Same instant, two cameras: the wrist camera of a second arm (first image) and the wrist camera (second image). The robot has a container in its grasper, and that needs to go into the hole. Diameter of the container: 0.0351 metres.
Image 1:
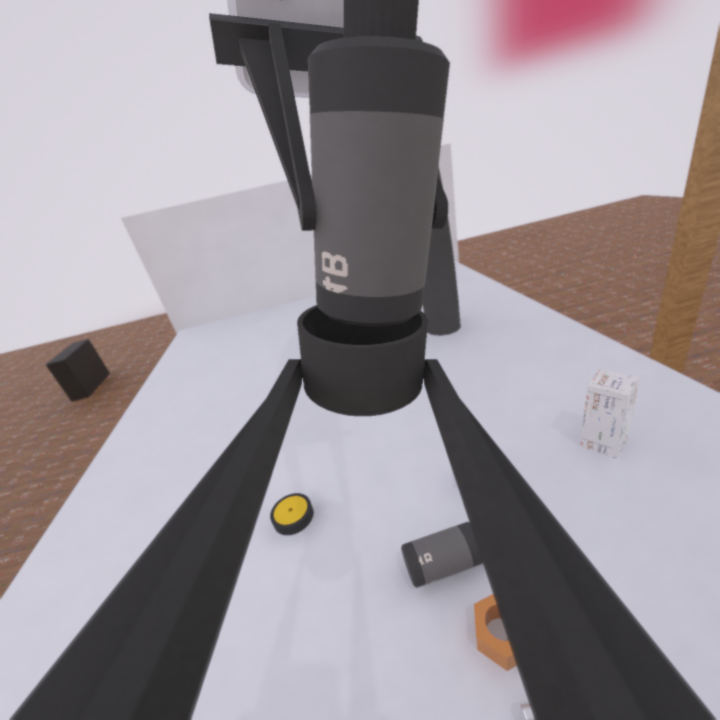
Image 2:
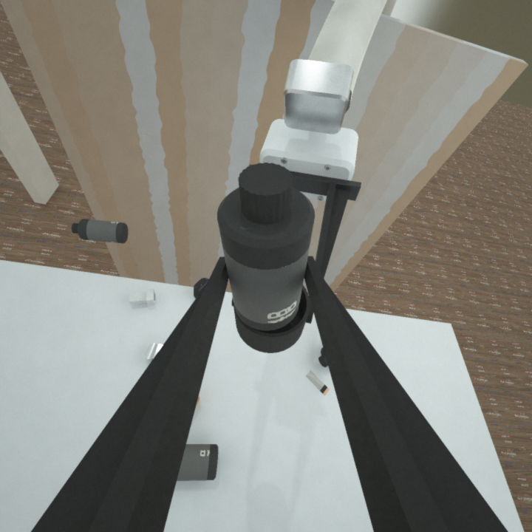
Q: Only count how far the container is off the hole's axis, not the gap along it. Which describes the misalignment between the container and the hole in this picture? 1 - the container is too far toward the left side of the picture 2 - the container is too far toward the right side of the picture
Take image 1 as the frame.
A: 2

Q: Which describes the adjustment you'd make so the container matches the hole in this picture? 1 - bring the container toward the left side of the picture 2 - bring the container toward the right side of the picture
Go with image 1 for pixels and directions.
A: 1

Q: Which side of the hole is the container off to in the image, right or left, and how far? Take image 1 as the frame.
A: Right, 2.3 mm

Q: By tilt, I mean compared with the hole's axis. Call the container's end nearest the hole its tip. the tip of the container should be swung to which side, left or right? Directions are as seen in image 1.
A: right

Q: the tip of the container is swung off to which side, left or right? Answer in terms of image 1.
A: left

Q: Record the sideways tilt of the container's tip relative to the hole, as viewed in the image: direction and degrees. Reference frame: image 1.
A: Left, 2°

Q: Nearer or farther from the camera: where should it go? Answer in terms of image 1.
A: nearer

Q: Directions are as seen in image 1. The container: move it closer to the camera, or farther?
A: Closer
